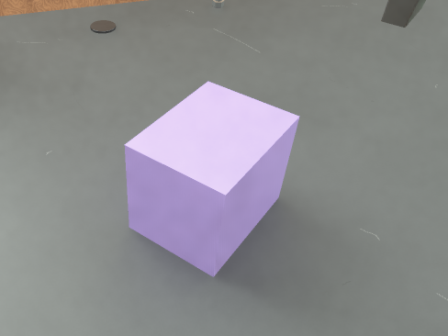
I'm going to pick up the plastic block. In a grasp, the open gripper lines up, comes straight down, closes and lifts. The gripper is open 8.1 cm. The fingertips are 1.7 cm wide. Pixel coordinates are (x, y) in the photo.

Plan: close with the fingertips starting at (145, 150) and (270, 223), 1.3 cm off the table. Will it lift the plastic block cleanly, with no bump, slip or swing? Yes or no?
Yes
